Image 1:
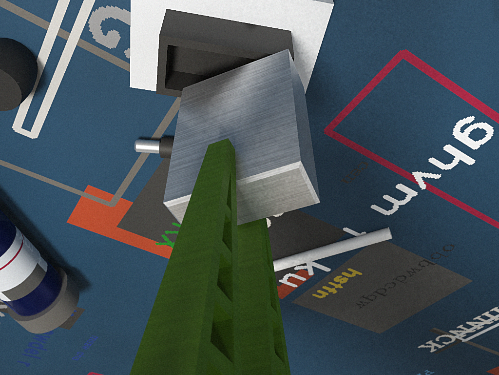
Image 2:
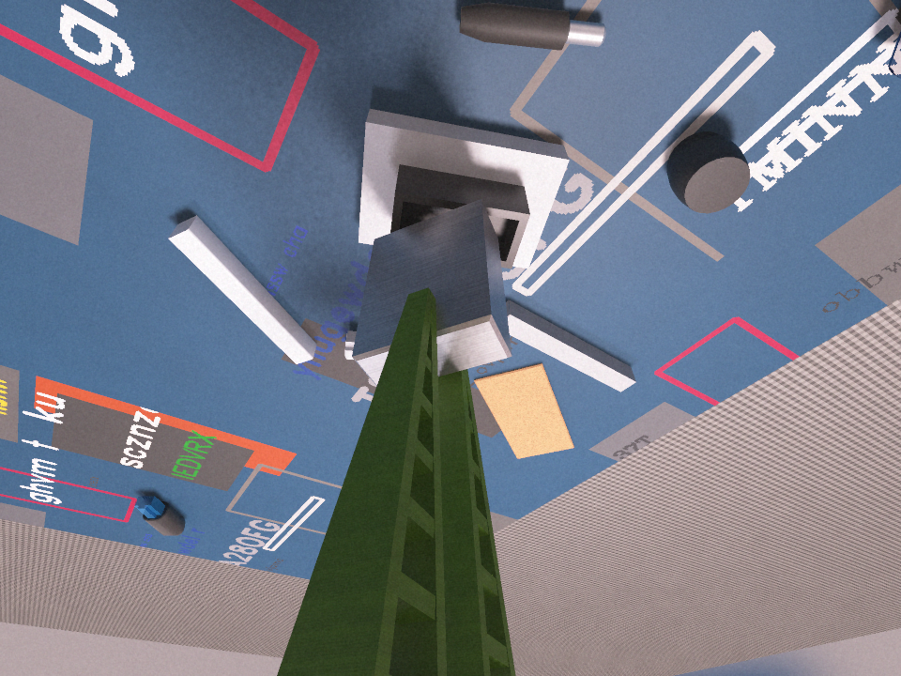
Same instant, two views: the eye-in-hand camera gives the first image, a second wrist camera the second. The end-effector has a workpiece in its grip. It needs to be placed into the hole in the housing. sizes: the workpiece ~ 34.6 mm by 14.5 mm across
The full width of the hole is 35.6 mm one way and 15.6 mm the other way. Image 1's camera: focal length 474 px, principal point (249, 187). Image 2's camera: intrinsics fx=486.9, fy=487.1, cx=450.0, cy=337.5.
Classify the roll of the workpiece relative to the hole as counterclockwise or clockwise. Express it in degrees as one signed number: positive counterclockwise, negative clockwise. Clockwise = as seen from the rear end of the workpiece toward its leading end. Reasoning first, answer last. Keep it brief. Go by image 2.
Across its leading end, its midline runs from (388, 254) to (486, 218)
Matched to the hole, that would run from (382, 228) to (488, 245)
So it's rolled about 34° counterclockwise
Final answer: 34

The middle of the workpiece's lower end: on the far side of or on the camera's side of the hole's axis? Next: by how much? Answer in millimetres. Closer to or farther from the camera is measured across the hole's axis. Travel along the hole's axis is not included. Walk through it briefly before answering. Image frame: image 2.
Image 2: leading end at (436, 237), hole at (457, 232)
Image 1: leading end at (243, 86), hole at (223, 76)
Let g be the gap along the axis, d the offset away from image 2's camera, and s the offset to the right in image 2
s ≈ -6.4 mm
In image 2 it looks 1.1 mm out along the axis: 0.55 g + 0.83 d + 0.03 s = 1.1
In image 1 it looks 2.5 mm out along the axis: 0.54 g - 0.84 d + 0.07 s = 2.5
Solving: g = 3.9 mm, d = -1.0 mm
Final answer: camera's side, 1.0 mm

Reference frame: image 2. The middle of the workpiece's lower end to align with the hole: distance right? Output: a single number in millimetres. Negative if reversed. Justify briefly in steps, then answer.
Leading end at (436, 237), hole at (457, 232)
Gap along the axis ≈ 3.9 mm
Pushed straight in, it lands at (436, 229)
Its miss has a component of 20.8 px left
Scale that way ≈ 3.23 px/mm
Offset = 20.8 / 3.23 = 6.4 mm
Final answer: 6.4

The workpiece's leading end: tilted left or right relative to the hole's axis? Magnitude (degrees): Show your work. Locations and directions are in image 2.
Leading end at (436, 237)
20 mm back along its center line: (434, 278)
If it were straight, that would be at (434, 278)
The difference has a component of 0.0 px right
At about 3.64 px/mm, that's 0.0 / 3.64 = 0.0 mm
Its rear end leans asin(0.0 / 20) = 0° that way
Final answer: 0°
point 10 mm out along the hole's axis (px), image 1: (221, 94)
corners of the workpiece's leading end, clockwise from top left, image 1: (187, 87), (286, 50), (300, 84), (205, 118)
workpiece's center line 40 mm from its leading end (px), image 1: (242, 176)
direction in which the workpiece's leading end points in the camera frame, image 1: [0.00, -0.72, 0.70]
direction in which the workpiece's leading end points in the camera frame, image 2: [0.00, -0.72, 0.70]
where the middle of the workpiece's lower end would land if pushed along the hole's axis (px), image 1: (243, 79)

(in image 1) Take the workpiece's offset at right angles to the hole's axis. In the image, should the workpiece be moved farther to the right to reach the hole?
No

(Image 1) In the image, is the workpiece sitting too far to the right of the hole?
Yes
